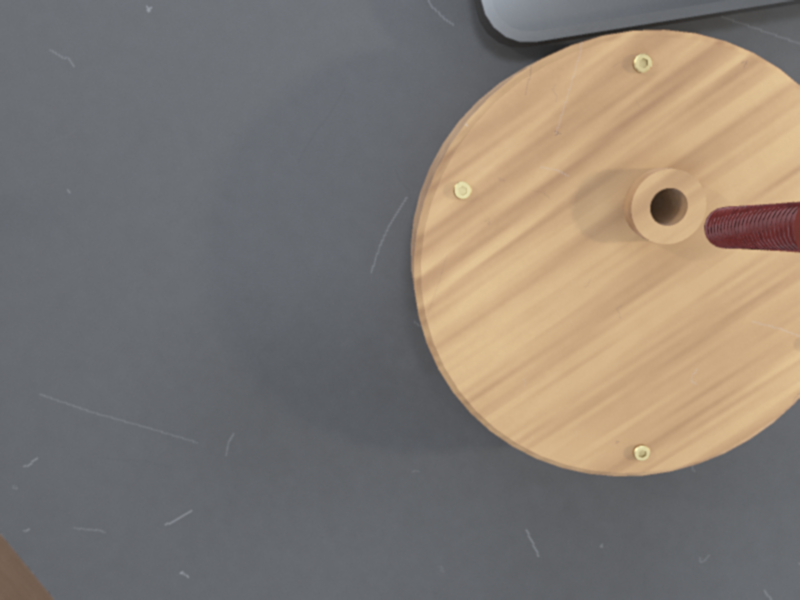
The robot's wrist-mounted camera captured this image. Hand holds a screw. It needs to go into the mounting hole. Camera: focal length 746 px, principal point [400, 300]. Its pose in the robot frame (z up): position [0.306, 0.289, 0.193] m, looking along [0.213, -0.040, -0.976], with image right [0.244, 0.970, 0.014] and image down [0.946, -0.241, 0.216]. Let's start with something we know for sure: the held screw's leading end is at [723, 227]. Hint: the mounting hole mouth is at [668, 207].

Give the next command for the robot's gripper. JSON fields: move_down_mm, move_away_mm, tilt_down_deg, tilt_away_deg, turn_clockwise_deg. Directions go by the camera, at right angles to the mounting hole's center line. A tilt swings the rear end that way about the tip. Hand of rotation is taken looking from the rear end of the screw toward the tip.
{"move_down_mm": -1.2, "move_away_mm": 3.0, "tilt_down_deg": 7, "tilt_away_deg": 0, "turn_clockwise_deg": 0}
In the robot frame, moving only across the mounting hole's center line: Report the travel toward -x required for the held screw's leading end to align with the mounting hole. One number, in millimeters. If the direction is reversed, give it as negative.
0
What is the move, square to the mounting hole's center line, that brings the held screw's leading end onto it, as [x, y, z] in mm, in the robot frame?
[0.4, 3.2, 0.0]
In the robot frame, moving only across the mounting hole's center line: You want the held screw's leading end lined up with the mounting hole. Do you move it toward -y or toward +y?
+y
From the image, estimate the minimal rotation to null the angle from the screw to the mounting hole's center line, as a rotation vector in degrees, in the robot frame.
[3, 6, 0]
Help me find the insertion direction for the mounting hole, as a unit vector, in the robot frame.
[0.00, 0.00, -1.00]
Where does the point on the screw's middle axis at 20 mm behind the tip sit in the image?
[782, 227]
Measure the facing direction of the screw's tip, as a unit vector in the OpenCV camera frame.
[-0.04, -0.09, 0.99]
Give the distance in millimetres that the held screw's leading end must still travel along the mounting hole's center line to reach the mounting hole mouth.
37 mm
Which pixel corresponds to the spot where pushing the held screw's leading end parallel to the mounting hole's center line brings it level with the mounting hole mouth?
[655, 208]
